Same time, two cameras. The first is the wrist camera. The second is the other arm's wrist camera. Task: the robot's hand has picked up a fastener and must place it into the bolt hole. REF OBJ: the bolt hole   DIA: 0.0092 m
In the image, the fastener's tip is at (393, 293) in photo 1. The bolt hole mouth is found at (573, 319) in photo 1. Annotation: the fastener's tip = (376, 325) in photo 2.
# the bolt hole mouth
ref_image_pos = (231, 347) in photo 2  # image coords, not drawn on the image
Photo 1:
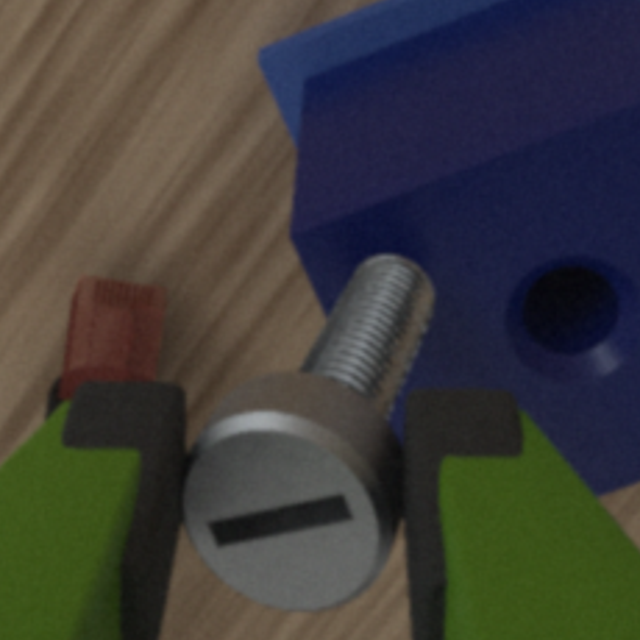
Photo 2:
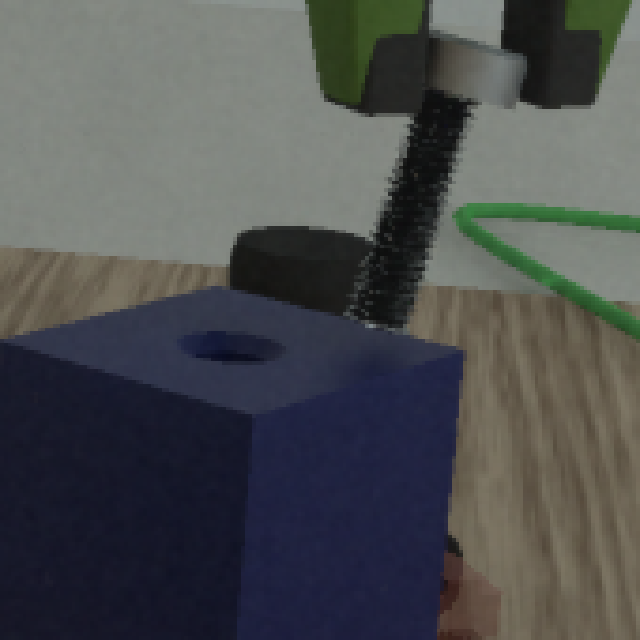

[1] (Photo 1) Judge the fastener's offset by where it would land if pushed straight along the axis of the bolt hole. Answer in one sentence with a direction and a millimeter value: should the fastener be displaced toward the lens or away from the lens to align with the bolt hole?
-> It should be displaced 7.4 mm away from the lens.

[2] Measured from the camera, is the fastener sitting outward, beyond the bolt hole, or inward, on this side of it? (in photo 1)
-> Inward

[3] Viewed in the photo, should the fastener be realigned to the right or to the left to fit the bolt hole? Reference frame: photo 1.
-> Right

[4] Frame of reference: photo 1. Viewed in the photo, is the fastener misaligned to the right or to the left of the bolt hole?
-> Left
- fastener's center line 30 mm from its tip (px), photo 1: (297, 484)
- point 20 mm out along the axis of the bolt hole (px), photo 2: (244, 175)
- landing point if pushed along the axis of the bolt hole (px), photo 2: (374, 345)
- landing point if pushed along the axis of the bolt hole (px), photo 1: (392, 281)

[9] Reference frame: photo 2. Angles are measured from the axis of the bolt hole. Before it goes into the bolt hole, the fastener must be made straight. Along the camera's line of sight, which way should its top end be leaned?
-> Toward the camera

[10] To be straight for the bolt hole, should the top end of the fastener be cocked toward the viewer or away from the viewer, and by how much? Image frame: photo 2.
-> Toward the viewer, 8.6°
